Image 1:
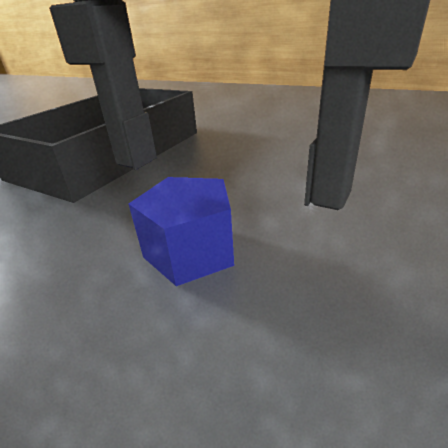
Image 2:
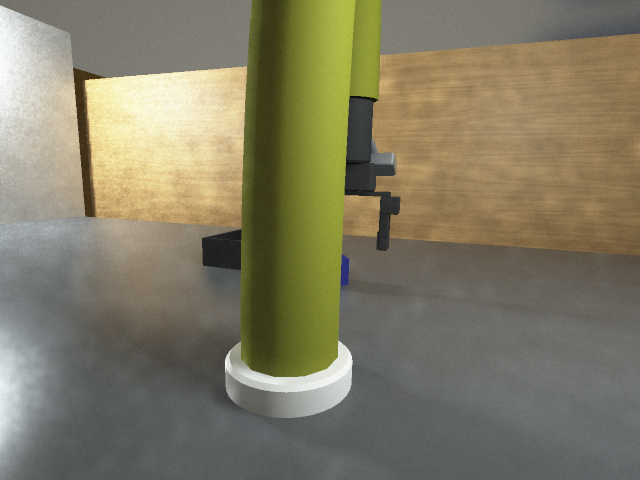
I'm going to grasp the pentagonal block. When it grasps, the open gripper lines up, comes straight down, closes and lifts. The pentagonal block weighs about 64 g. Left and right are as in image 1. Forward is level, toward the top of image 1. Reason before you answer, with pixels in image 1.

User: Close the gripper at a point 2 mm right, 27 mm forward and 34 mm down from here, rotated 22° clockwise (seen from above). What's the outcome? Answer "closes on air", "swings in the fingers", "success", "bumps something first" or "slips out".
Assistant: Open fingertips: (187, 186) and (281, 242)
Their height above the table: 19 mm
Way in: clear.
The fingers overlap it by 17 mm from their tips.
They meet a corner or a slope.
That's too steep for friction to hold.
Answer: slips out
